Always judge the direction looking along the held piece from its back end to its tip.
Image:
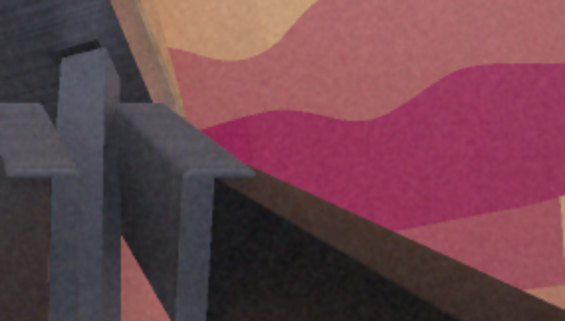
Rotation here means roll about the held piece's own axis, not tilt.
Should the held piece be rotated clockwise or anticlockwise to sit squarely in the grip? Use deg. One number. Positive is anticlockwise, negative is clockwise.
-26
